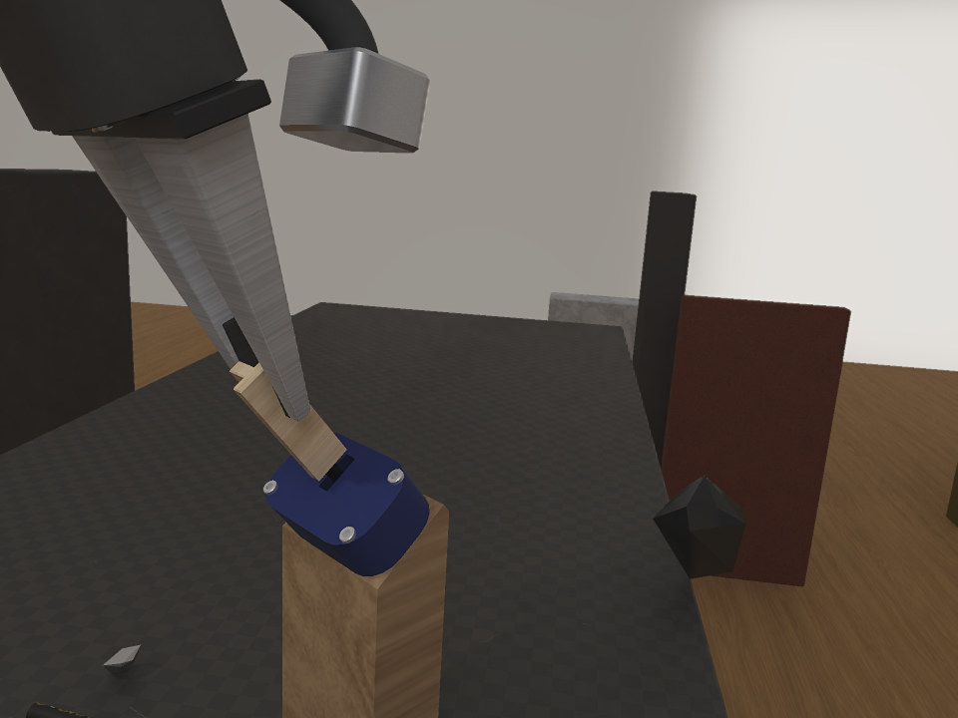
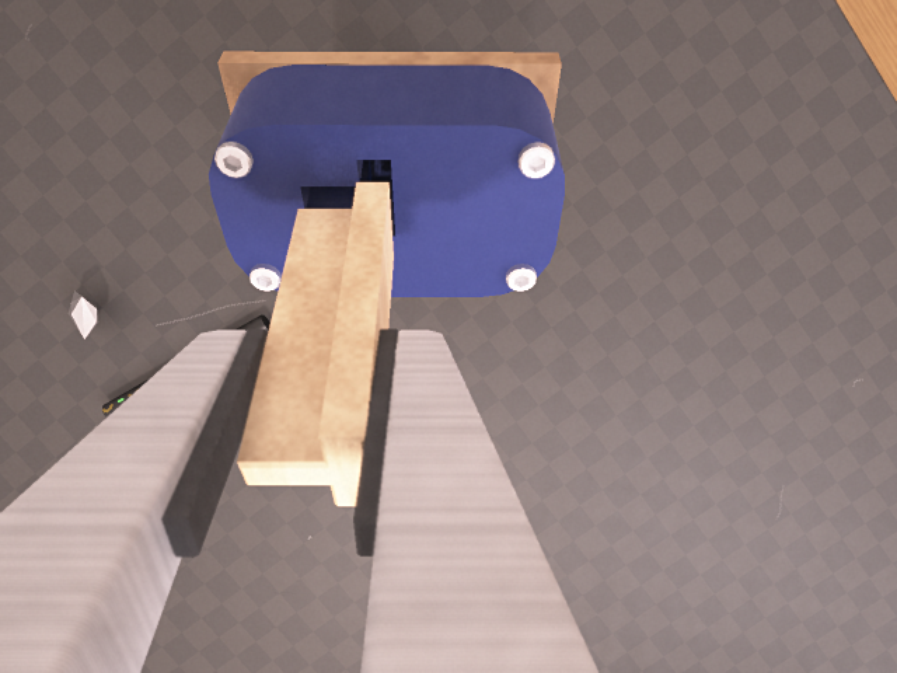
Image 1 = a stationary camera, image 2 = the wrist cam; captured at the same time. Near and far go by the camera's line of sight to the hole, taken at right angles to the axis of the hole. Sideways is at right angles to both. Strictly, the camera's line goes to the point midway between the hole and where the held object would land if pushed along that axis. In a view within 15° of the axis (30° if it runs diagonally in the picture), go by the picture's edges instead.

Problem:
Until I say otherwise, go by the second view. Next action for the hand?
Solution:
It's lined up and straight, so slide it straight in.

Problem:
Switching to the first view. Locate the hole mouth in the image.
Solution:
(329, 468)

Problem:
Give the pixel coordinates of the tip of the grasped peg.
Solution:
(321, 459)

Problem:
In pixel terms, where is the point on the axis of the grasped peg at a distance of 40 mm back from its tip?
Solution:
(257, 384)

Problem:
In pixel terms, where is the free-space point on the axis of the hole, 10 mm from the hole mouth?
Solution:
(314, 451)

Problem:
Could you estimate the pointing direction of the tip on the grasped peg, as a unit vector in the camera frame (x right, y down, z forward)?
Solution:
[0.39, 0.69, 0.61]

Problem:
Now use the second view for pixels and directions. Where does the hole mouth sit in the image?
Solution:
(348, 199)

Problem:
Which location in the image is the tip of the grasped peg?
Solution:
(346, 219)

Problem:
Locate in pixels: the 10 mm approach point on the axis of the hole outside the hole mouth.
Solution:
(342, 238)

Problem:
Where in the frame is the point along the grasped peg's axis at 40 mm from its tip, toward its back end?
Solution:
(313, 426)

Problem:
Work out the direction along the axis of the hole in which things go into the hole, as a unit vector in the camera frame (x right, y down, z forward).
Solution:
[0.00, -0.75, 0.67]

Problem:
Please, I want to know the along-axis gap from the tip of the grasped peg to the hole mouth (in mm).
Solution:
5 mm

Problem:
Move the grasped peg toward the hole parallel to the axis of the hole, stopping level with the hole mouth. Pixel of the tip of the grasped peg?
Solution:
(349, 200)

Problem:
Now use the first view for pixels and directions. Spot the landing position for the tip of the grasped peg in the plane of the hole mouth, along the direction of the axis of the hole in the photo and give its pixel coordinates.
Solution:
(329, 468)
